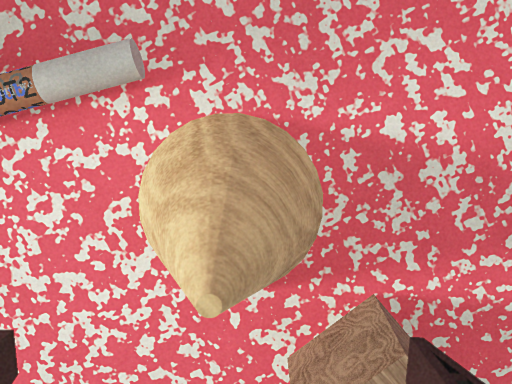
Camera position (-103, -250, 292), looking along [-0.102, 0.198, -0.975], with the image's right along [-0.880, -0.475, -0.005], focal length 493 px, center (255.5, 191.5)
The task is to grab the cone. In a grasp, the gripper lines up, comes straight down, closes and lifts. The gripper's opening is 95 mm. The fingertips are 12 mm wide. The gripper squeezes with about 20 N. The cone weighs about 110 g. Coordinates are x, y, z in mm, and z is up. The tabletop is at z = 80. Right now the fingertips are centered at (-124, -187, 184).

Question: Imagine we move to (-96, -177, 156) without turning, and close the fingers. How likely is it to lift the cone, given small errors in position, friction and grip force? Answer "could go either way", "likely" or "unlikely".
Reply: could go either way

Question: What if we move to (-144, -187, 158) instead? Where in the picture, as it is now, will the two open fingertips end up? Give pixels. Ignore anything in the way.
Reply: (119, 334) and (439, 340)
